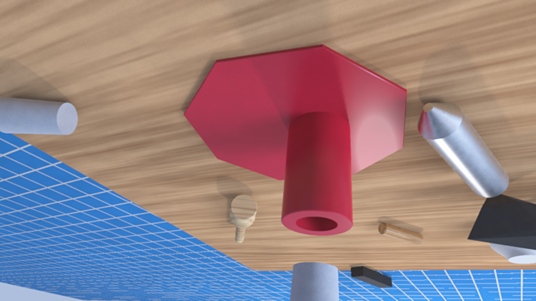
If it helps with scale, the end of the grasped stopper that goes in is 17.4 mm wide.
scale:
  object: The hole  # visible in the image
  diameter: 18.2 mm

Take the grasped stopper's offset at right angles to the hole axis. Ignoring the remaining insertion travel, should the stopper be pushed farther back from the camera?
Yes.
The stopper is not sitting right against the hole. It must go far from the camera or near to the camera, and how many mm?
Far from the camera, by 14.4 mm.
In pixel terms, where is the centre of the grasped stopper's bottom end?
(315, 267)
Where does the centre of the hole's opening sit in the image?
(316, 224)
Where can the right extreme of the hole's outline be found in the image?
(337, 225)
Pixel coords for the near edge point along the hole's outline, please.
(316, 216)
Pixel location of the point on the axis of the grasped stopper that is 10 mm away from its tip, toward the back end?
(314, 296)
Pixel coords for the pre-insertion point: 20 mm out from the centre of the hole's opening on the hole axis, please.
(315, 271)
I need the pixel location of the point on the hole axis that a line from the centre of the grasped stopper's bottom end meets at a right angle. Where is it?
(315, 276)
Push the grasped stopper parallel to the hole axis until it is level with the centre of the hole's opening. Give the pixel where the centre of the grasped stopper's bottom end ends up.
(316, 211)
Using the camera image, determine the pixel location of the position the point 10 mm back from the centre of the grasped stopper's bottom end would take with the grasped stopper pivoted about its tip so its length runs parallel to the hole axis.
(314, 296)
